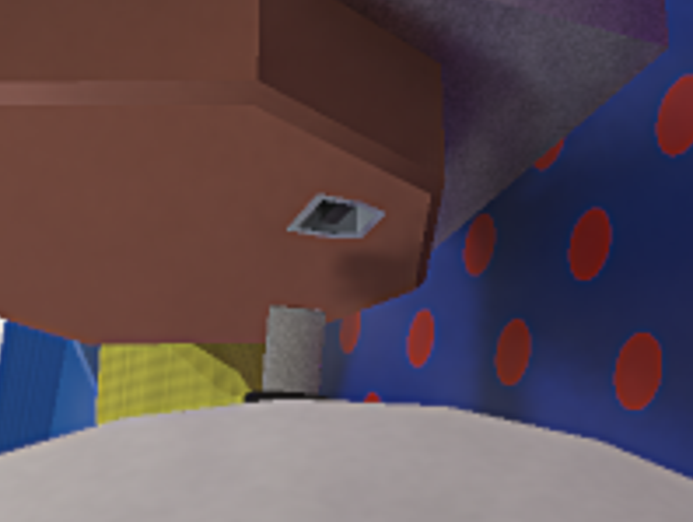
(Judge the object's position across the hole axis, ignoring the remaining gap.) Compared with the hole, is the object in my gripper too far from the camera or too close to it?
It's too far from the camera.
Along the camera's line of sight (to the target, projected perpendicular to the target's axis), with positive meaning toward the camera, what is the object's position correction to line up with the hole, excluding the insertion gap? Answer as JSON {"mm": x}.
{"mm": 8.8}
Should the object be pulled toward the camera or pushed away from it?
pulled
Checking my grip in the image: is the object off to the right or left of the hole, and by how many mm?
Left, 5.3 mm
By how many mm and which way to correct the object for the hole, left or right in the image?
5.3 mm right
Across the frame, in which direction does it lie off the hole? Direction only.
left
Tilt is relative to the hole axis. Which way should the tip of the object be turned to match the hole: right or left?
Left
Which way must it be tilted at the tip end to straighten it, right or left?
left
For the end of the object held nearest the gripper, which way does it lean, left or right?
left
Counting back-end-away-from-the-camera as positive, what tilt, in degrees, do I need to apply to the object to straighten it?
-6 degrees
